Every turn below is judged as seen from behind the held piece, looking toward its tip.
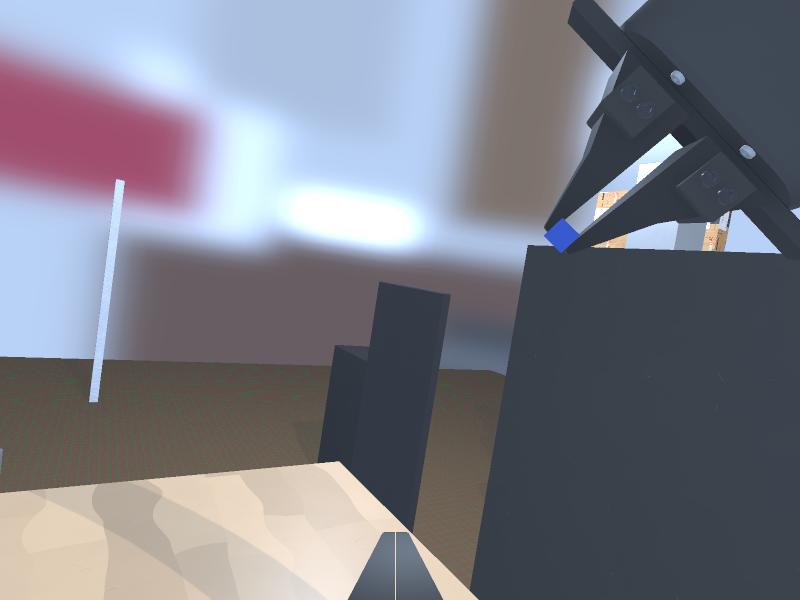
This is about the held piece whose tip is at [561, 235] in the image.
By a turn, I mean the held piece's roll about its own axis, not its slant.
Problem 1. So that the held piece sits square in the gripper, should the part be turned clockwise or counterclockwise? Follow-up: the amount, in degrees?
4° counterclockwise
